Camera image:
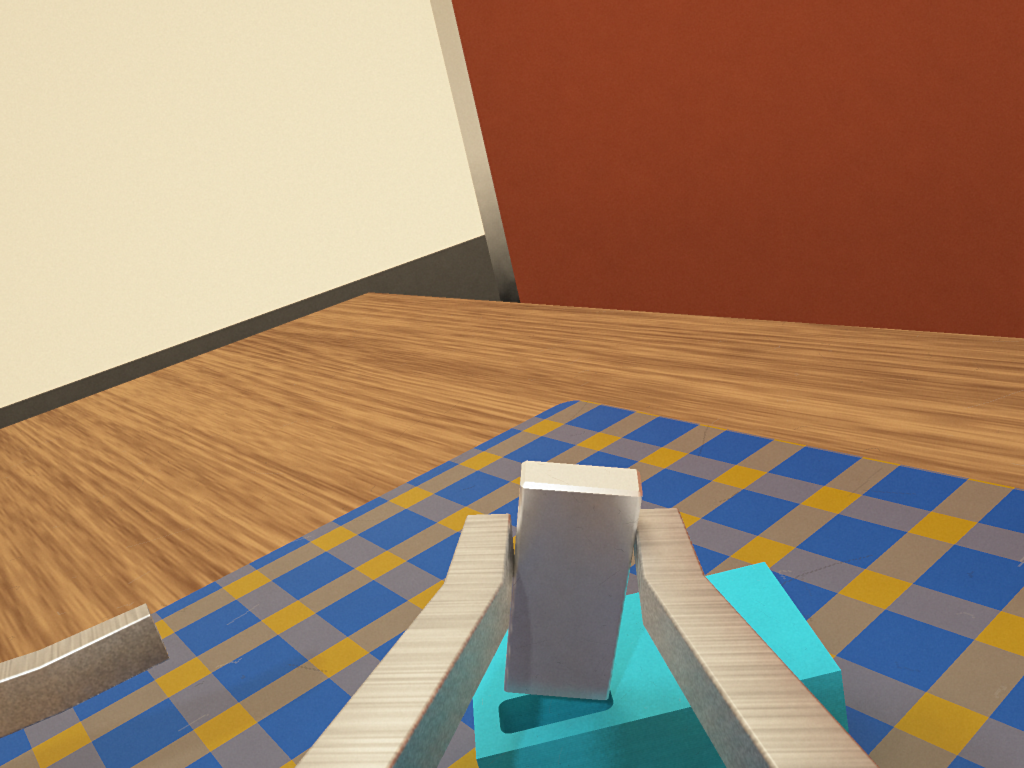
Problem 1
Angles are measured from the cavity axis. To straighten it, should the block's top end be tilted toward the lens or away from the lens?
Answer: Away from the lens, 13.4 degrees.
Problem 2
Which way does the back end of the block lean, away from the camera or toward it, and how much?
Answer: Toward the camera, 13.4 degrees.
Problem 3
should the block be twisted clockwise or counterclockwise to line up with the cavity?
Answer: counterclockwise
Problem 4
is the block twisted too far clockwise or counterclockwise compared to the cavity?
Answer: clockwise
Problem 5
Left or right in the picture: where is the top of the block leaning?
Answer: Right
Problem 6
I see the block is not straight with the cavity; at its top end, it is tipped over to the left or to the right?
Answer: It is tipped to the right.
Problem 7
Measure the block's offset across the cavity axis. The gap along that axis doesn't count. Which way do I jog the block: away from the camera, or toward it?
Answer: away
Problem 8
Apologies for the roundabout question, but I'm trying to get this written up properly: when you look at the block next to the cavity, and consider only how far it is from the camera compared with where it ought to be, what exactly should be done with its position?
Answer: Move it farther from the camera
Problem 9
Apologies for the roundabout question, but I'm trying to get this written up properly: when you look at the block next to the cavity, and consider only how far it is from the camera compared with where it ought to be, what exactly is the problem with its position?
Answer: It's too close to the camera
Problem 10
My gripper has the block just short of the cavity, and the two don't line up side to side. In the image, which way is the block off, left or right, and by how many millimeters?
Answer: Right, 1 mm
